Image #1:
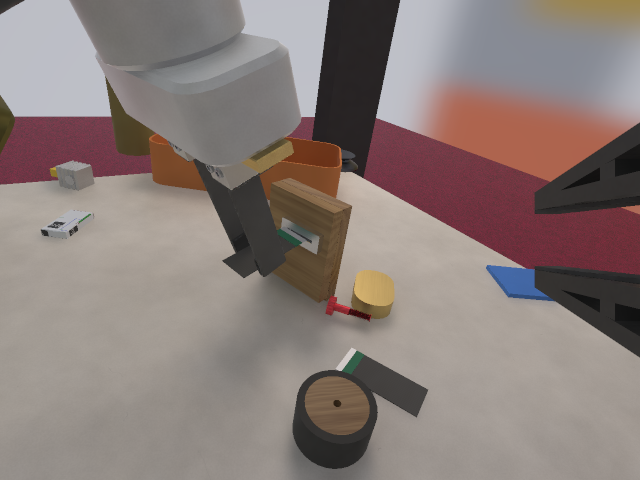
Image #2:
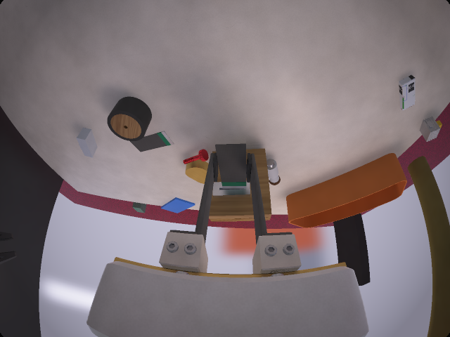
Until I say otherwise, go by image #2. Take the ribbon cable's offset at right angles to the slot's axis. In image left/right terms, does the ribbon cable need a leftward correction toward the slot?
Yes
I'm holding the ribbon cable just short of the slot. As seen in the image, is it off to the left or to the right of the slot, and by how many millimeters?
To the right, 3.0 mm
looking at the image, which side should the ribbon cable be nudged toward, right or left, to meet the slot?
left
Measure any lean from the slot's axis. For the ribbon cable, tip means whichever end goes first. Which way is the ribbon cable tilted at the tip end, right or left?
Left
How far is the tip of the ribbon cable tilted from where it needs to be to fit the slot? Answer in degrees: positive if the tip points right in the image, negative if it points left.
-4.5°
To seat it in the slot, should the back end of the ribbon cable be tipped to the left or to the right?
left
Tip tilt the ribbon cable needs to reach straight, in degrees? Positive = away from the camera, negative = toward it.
+9.1°
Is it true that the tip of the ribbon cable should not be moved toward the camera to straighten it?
Yes
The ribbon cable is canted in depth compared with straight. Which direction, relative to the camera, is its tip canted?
Toward the camera
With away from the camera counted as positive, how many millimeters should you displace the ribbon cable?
1.3 mm
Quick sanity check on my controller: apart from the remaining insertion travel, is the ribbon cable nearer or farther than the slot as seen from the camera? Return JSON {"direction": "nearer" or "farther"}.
{"direction": "nearer"}
